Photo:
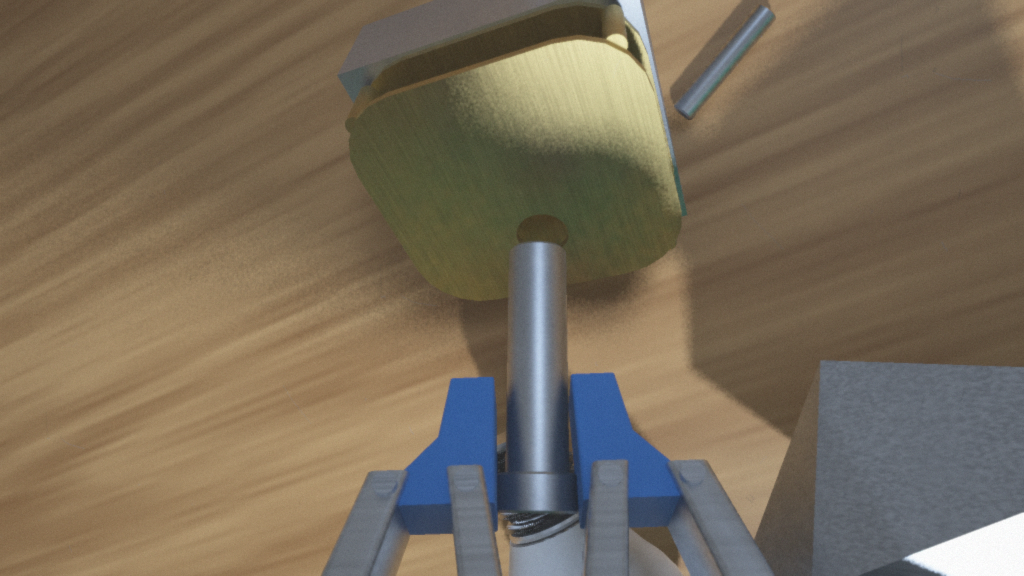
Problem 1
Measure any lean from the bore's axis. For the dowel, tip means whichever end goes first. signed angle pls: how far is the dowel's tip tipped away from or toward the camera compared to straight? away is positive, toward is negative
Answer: -25°
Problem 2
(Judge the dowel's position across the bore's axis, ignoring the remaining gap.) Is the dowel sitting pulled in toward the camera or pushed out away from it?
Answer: Pulled in toward the camera, 9.3 mm.
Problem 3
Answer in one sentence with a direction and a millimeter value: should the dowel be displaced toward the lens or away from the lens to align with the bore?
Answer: It should be displaced 9.3 mm away from the lens.
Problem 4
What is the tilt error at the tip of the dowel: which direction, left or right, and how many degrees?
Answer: Left, 3°
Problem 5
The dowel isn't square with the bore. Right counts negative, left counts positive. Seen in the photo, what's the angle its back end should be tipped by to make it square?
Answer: 3°
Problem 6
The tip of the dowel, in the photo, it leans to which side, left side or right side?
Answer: left
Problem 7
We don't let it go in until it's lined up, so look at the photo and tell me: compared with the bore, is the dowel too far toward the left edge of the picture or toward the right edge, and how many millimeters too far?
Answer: Toward the left edge, 1.0 mm
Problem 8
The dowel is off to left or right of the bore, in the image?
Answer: Left
